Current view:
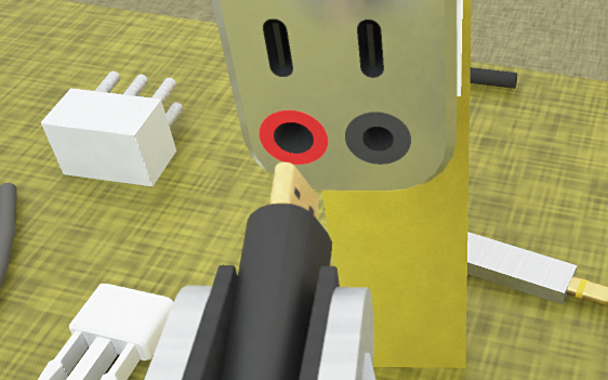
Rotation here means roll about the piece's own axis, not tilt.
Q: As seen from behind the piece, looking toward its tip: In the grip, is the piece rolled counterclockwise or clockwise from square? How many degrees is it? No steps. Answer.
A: Counterclockwise, 18°
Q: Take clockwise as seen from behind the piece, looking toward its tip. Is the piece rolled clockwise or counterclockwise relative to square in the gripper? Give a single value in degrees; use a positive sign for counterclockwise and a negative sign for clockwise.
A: 18
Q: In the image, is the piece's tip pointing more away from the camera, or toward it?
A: Away
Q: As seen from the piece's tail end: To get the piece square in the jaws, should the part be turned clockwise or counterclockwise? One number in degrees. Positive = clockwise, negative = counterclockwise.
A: 18
